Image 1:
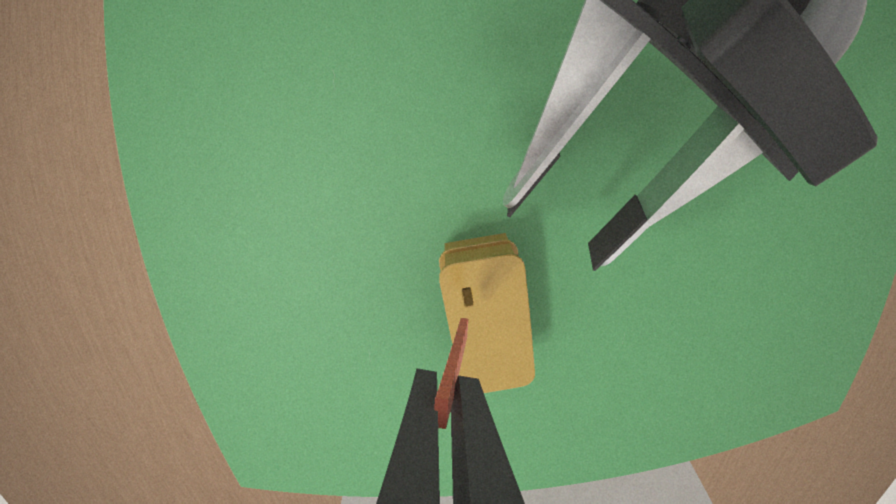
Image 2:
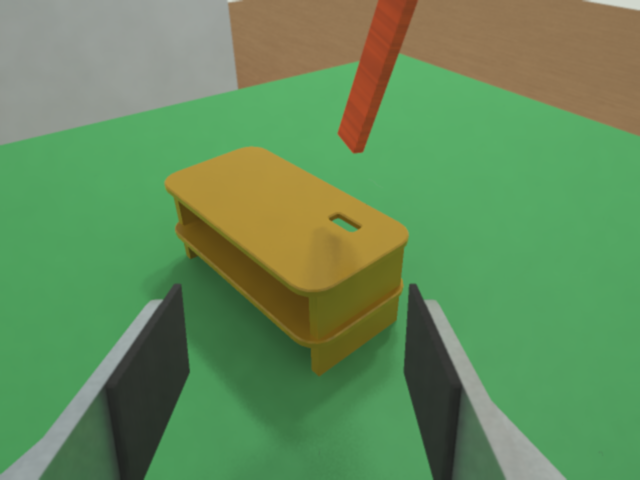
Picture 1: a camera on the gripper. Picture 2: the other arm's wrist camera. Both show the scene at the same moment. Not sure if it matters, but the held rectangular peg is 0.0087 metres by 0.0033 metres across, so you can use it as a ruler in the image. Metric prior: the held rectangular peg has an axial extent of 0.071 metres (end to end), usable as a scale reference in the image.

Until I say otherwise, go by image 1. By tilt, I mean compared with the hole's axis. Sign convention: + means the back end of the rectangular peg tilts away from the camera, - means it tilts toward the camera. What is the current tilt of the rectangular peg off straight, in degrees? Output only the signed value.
-15.9
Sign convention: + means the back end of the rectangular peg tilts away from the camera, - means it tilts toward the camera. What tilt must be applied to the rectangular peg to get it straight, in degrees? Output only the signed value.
+15.9
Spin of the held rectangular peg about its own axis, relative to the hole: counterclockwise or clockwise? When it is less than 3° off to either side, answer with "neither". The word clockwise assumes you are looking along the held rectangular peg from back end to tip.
Clockwise
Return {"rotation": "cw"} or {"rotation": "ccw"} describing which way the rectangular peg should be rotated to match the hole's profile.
{"rotation": "ccw"}
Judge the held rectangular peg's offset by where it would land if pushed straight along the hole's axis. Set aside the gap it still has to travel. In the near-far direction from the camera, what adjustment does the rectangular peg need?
Move it nearer the camera.
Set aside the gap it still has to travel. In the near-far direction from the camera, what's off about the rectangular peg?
It's too far from the camera.
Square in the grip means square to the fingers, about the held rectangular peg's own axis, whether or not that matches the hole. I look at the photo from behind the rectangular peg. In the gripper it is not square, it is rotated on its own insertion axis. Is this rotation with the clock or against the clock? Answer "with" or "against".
against
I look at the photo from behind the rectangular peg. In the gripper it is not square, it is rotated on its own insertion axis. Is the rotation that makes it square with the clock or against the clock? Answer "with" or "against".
with
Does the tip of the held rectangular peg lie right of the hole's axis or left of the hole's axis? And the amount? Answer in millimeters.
Left, 3.2 mm
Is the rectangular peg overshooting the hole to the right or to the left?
left
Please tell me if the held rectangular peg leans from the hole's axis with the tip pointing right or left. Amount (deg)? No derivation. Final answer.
Right, 5.9°
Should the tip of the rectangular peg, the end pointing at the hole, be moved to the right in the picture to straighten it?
No
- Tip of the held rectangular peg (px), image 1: [463, 328]
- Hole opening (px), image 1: [467, 297]
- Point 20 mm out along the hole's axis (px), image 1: [470, 320]
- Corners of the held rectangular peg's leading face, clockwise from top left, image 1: [460, 317], [468, 318], [467, 338], [459, 338]
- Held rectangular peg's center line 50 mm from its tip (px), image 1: [450, 378]
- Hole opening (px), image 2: [344, 221]
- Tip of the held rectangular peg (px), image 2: [350, 142]
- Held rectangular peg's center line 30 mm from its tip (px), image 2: [389, 26]
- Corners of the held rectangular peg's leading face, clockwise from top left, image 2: [336, 133], [347, 132], [364, 152], [353, 153]
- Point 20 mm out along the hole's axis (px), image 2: [345, 155]
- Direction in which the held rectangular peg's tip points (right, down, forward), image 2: [-0.23, 0.68, 0.69]
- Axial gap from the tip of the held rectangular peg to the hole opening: 21.7 mm
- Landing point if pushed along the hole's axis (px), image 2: [348, 214]
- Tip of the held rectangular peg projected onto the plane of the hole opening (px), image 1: [461, 302]
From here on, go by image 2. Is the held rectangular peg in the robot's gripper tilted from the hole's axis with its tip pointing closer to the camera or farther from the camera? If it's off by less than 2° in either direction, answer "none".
Farther
